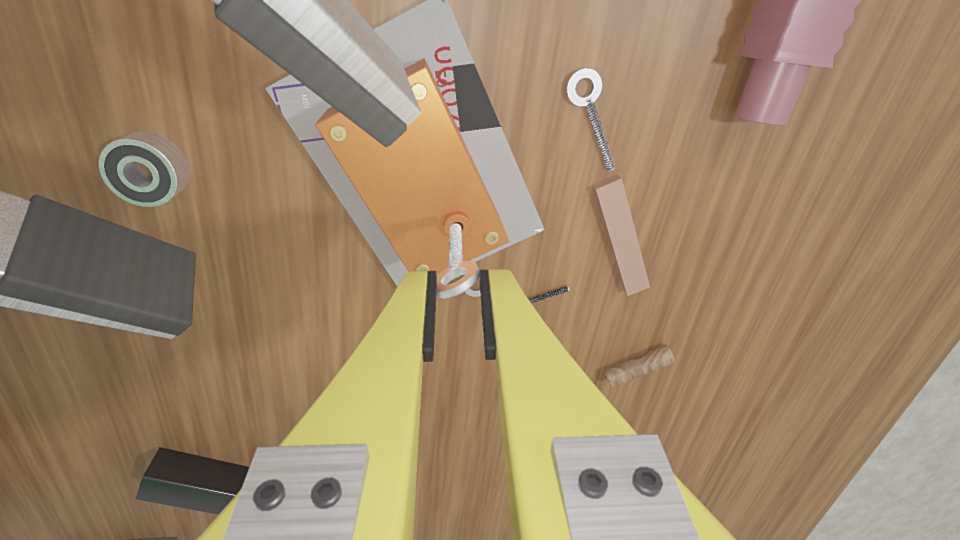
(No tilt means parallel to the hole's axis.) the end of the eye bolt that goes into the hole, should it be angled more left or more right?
left

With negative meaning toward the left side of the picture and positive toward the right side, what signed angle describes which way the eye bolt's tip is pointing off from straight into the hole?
+4°

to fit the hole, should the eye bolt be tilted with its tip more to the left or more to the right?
left

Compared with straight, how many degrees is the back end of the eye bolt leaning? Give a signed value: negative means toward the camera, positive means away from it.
-4°

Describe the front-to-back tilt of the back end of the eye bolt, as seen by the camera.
Leaning toward the camera

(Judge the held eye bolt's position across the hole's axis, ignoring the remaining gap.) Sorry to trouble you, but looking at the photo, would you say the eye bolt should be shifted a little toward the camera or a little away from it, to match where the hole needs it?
away

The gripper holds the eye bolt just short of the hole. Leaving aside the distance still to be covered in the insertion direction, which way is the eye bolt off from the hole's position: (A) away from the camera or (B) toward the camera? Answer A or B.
B

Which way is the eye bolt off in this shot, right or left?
It's off to the left.

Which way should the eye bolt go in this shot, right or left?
It should go right.
